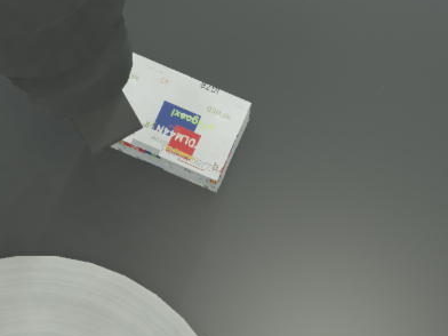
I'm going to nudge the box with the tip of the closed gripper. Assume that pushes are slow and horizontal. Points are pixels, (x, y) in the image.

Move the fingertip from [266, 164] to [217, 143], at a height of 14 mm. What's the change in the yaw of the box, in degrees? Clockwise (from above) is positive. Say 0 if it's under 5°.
0
